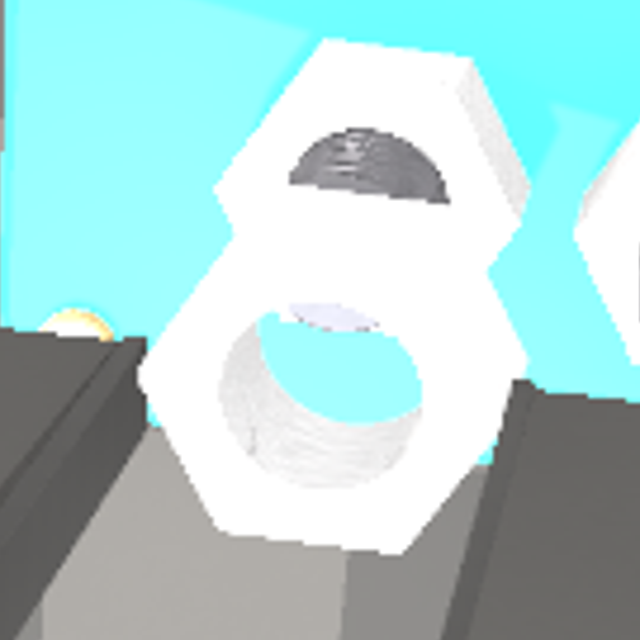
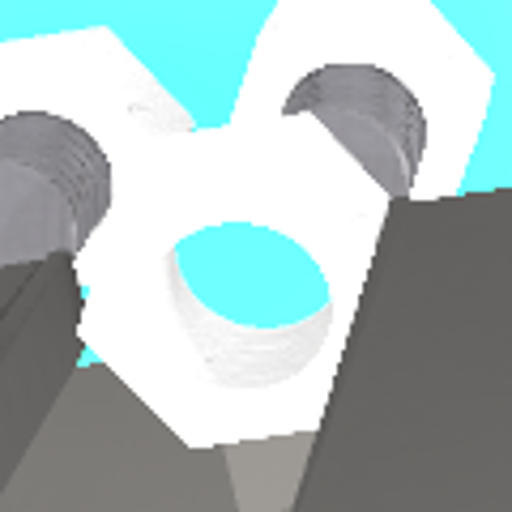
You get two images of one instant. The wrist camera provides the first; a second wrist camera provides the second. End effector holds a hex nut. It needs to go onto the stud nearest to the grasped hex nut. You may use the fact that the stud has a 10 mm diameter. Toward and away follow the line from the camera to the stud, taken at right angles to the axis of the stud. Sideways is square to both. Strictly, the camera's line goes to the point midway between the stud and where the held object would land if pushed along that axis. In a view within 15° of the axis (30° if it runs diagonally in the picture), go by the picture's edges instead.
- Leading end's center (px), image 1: (355, 335)
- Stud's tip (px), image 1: (340, 257)
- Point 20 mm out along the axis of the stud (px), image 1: (268, 392)
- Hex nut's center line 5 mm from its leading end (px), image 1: (335, 371)
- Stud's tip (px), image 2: (334, 179)
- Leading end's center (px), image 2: (262, 249)
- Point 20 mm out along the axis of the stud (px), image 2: (283, 307)
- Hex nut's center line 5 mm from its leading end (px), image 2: (249, 282)
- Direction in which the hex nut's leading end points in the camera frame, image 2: [-0.05, -0.31, 0.95]
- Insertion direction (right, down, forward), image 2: [-0.02, -0.32, 0.95]
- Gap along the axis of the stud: 11.0 mm
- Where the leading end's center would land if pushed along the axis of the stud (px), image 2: (291, 183)
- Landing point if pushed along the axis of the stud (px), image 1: (388, 266)

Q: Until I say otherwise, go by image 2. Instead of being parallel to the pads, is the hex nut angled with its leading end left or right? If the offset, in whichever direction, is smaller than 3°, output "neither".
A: neither

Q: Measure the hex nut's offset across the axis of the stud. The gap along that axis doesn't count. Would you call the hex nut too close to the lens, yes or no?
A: No

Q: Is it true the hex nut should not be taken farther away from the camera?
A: Yes

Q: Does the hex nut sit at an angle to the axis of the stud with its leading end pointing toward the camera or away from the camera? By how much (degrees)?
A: 1° away

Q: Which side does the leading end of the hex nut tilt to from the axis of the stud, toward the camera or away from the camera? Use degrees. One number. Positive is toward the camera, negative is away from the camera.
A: -1

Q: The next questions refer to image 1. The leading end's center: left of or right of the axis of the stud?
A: Right

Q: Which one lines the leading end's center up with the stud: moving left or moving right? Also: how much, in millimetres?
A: 2.6 mm left
